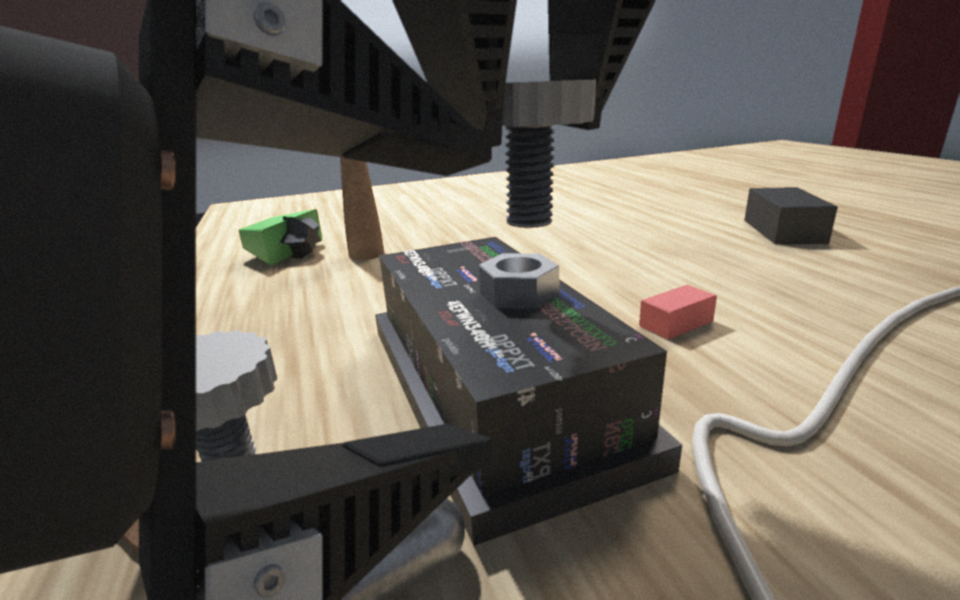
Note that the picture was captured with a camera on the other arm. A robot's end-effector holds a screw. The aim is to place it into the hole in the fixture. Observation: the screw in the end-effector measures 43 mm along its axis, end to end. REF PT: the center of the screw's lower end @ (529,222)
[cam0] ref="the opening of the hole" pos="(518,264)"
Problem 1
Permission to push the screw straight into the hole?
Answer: Not yet. Move the screw 4 mm left and 4 mm farther from the camera. Then guide it straight in.
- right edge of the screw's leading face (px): (551,222)
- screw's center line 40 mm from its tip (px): (530,92)
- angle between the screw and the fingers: 7°
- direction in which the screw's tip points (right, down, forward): [0.03, 0.92, 0.38]
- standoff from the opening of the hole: 16 mm
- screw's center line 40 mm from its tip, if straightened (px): (527,92)
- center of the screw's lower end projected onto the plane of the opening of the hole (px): (529,268)
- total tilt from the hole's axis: 2°
